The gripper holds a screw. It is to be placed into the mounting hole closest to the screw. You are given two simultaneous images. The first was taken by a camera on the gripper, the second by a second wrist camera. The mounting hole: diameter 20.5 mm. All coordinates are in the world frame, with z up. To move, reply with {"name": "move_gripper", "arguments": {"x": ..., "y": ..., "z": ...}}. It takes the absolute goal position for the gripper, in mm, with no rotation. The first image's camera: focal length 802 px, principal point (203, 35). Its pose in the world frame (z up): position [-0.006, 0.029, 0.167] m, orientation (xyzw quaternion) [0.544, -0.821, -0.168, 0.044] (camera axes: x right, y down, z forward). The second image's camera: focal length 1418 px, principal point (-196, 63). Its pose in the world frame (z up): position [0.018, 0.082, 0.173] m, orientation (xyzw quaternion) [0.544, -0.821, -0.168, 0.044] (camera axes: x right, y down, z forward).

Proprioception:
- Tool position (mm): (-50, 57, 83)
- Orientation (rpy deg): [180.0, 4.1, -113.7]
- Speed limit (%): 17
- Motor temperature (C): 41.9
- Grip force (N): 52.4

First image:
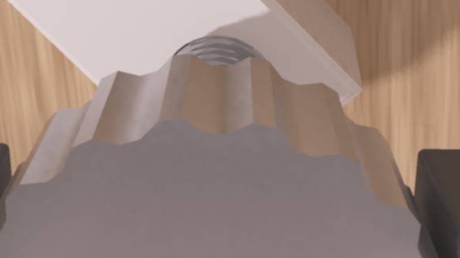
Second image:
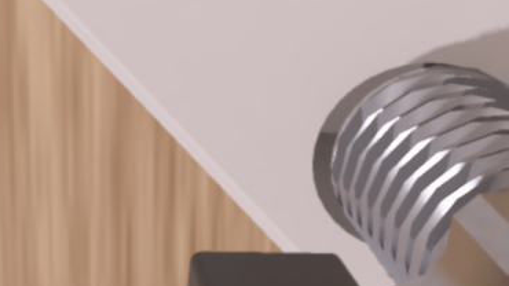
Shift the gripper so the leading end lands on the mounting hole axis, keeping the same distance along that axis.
{"name": "move_gripper", "arguments": {"x": -51, "y": 58, "z": 83}}

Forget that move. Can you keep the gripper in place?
{"name": "move_gripper", "arguments": {"x": -50, "y": 57, "z": 83}}
